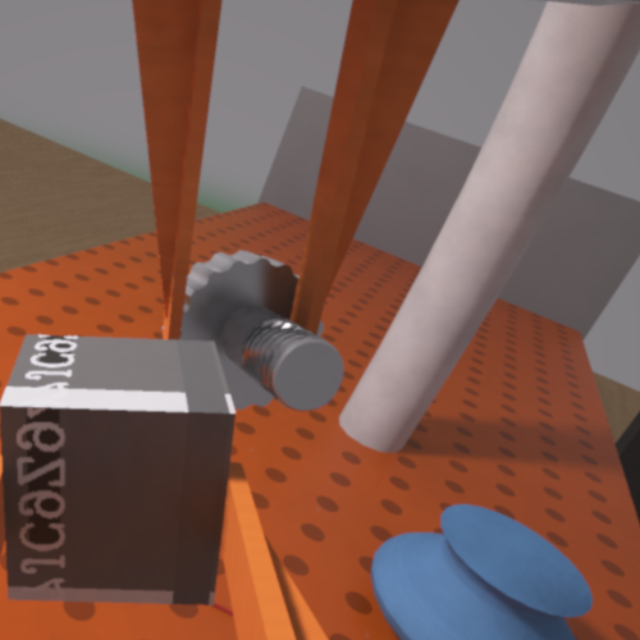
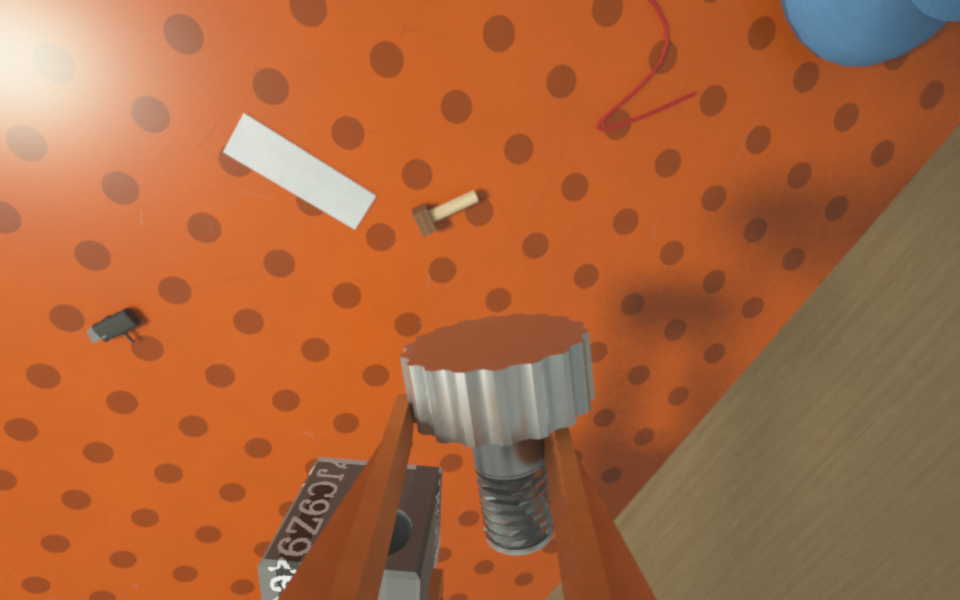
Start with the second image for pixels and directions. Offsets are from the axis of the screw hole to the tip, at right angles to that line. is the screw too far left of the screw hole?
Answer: no
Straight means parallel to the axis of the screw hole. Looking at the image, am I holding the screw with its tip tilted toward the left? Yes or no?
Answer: No
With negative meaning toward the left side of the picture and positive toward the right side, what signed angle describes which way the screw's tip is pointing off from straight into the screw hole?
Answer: +11°
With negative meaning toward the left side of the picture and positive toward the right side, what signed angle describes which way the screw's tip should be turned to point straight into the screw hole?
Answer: -11°
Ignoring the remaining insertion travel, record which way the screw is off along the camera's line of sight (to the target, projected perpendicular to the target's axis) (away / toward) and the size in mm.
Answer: Toward, 5.2 mm
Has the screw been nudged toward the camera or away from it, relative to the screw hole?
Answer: Toward it
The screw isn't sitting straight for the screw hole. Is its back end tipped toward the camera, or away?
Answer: Away
